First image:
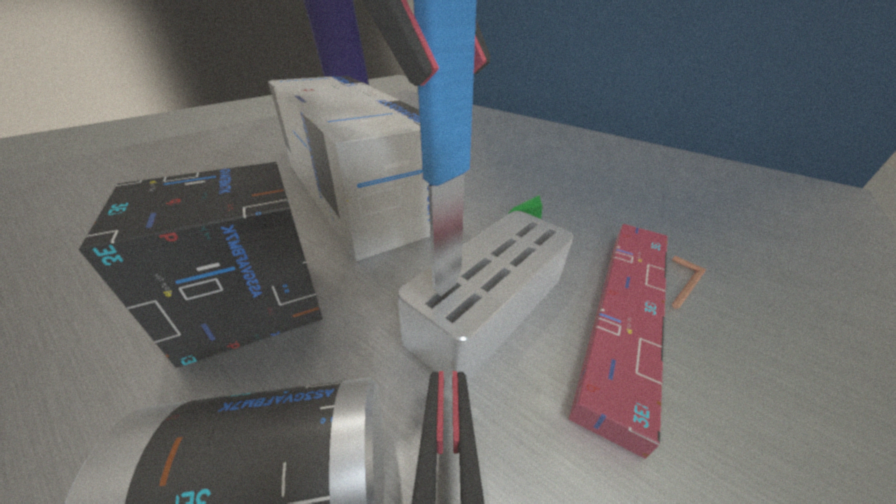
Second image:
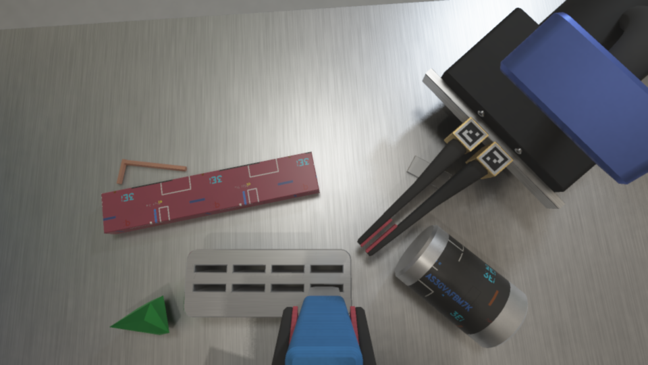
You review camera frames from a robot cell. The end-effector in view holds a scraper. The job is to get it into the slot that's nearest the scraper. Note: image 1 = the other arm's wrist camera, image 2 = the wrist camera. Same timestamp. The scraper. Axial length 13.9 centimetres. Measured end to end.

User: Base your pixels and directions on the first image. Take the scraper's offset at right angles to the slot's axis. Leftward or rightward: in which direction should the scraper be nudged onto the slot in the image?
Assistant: Leftward

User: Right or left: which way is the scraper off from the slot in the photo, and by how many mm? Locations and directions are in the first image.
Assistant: Right, 1.8 mm
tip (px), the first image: (447, 289)
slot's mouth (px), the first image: (443, 293)
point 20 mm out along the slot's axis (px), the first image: (445, 261)
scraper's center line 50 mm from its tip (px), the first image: (447, 195)
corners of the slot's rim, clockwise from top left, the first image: (424, 303), (454, 280), (461, 284), (432, 308)
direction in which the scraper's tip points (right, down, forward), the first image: [0.00, 0.80, 0.60]
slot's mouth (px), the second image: (326, 288)
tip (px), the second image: (324, 287)
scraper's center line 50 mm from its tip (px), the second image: (324, 301)
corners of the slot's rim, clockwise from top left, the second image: (310, 284), (342, 284), (342, 292), (310, 291)
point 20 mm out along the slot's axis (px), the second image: (326, 291)
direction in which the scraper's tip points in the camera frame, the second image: [0.00, 0.16, 0.99]
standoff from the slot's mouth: 1.5 mm
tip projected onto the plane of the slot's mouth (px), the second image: (324, 287)
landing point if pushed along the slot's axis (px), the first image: (447, 292)

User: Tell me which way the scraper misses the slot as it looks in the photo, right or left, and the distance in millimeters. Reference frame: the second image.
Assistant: Left, 1.8 millimeters

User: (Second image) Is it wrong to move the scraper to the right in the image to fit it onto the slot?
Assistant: No

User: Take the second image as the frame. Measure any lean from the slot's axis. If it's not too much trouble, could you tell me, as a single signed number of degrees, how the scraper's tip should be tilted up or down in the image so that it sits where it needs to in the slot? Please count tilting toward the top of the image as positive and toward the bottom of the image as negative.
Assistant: -2°

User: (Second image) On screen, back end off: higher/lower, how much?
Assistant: Lower, 2°
